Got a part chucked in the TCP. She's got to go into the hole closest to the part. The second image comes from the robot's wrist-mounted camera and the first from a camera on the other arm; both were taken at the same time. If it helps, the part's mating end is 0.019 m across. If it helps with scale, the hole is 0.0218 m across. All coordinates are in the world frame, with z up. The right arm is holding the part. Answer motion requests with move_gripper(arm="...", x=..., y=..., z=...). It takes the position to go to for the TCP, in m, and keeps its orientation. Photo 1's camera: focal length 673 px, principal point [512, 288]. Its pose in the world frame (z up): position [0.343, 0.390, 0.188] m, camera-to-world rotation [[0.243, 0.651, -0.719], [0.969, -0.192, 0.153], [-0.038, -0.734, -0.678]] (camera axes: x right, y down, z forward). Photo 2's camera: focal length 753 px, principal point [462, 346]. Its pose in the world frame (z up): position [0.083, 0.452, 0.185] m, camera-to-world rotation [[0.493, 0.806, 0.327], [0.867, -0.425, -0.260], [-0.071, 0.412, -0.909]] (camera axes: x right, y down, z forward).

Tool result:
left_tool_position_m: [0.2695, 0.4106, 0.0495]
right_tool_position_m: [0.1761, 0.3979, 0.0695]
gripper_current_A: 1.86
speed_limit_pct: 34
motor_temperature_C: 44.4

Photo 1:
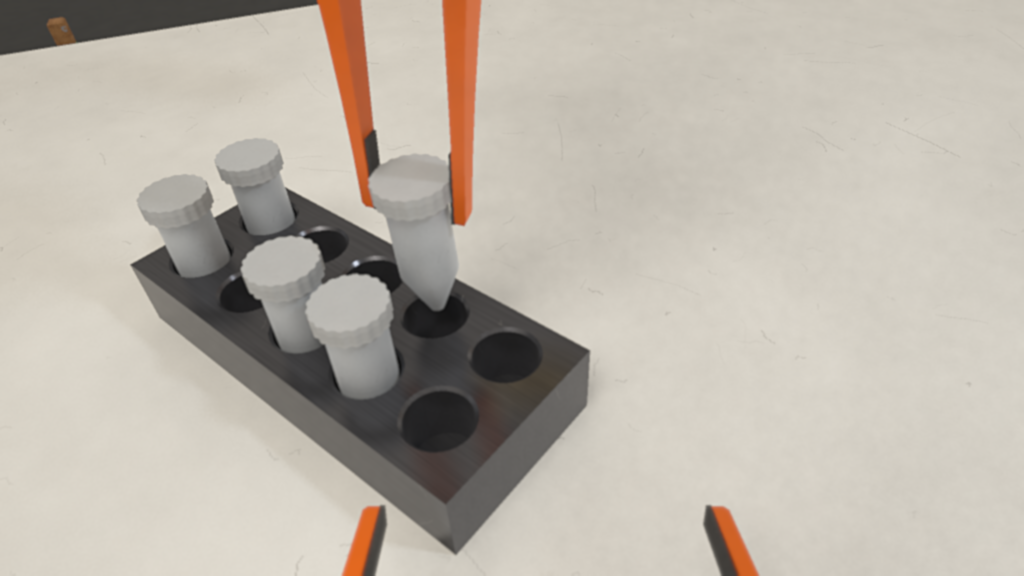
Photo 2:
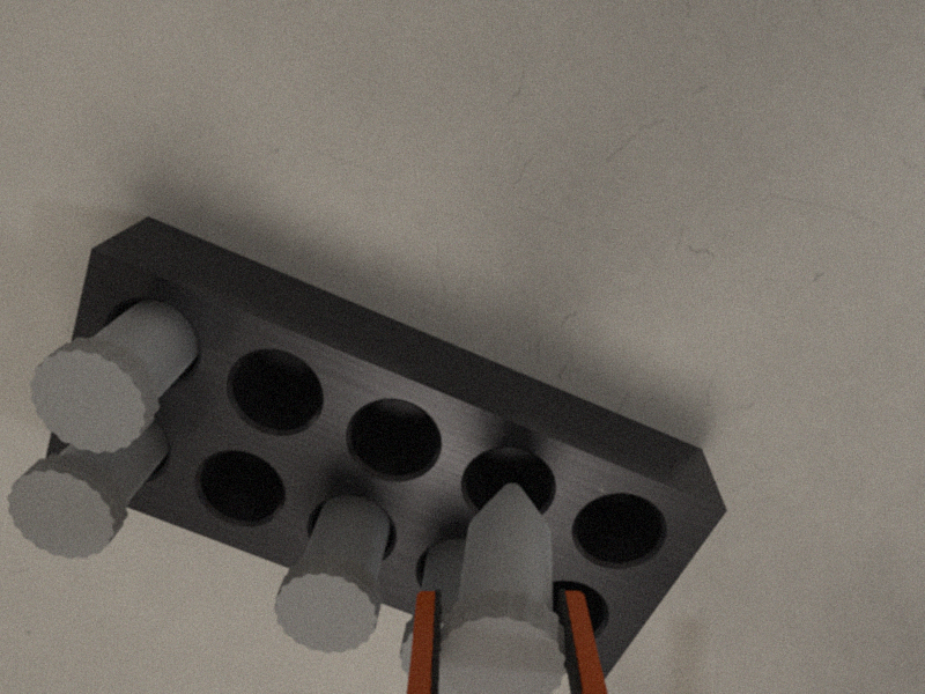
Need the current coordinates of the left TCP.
[0.2695, 0.4106, 0.0495]
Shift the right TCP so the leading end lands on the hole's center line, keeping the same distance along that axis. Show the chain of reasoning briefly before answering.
Now at [0.1761, 0.3979, 0.0695]
Move by [0.0003, -0.0013, 0.0000]
x: 0.1761 + 0.0003 = 0.1764
y: 0.3979 - 0.0013 = 0.3966
z: 0.0695 + 0.0000 = 0.0695
So: move_gripper(arm="right", x=0.1764, y=0.3966, z=0.0695)
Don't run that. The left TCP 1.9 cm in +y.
move_gripper(arm="left", x=0.2695, y=0.4296, z=0.0495)
